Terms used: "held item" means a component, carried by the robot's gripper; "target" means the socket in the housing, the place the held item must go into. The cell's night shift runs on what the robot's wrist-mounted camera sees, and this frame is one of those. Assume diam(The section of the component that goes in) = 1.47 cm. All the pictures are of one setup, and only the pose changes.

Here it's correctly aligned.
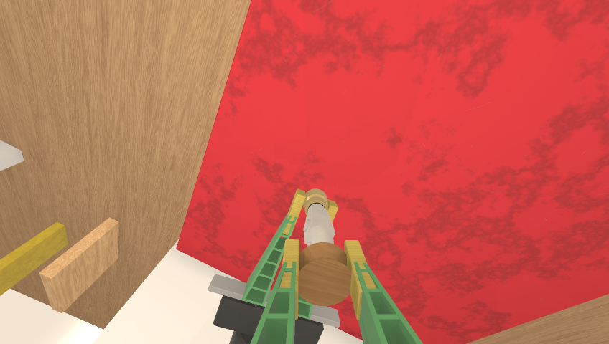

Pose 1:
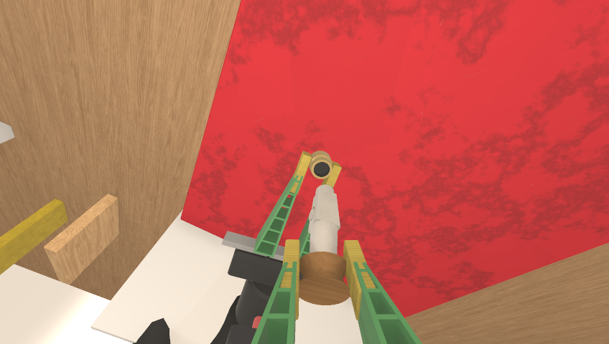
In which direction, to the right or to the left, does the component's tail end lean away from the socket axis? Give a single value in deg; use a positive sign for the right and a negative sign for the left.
-9
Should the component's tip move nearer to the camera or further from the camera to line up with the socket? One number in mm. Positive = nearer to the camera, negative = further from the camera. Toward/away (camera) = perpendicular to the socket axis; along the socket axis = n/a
6.6
